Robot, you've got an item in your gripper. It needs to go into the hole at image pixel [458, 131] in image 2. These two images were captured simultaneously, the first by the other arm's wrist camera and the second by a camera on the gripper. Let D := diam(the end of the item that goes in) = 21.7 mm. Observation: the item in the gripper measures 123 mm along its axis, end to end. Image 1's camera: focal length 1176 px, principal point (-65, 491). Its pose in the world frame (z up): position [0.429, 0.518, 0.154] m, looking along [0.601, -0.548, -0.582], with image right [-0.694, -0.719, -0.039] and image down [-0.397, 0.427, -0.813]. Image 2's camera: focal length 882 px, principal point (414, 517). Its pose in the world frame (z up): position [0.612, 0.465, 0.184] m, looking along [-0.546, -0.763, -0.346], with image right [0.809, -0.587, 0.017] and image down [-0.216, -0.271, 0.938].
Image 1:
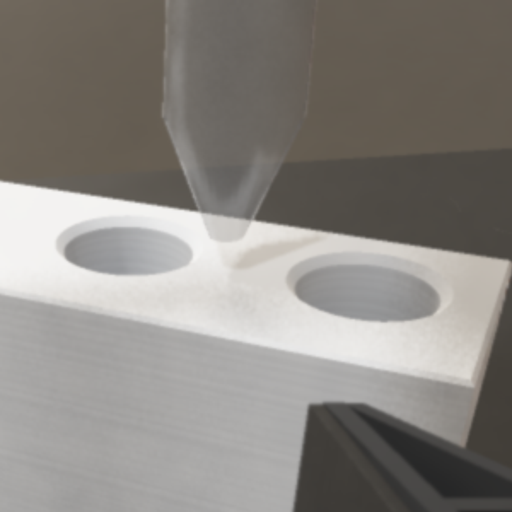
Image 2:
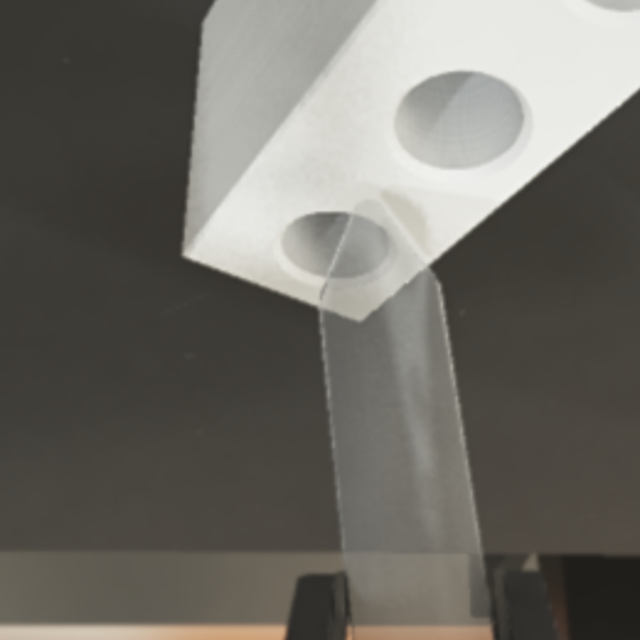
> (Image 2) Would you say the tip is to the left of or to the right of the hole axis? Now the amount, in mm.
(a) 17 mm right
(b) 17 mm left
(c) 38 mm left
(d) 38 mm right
b

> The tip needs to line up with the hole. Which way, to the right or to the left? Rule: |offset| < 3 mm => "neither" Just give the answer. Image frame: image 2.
Right

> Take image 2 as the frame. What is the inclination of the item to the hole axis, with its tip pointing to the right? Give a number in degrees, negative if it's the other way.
-6

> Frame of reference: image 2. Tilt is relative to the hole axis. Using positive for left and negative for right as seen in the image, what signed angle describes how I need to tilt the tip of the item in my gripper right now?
-6°

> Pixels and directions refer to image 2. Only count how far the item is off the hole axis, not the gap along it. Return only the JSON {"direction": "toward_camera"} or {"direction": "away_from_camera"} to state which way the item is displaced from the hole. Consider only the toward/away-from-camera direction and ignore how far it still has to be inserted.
{"direction": "away_from_camera"}

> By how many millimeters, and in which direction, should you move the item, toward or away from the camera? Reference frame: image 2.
11 mm toward the camera
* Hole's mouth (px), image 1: (128, 244)
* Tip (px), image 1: (226, 236)
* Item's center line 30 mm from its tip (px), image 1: (238, 43)
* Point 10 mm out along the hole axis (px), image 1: (131, 190)
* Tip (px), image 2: (368, 209)
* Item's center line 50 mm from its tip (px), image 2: (399, 453)
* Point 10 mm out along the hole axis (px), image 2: (460, 176)
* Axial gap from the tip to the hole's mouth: 7 mm
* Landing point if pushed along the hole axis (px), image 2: (368, 178)
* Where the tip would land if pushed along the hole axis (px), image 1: (221, 277)

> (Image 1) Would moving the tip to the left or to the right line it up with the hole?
Left

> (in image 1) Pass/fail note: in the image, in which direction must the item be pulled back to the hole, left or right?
Left
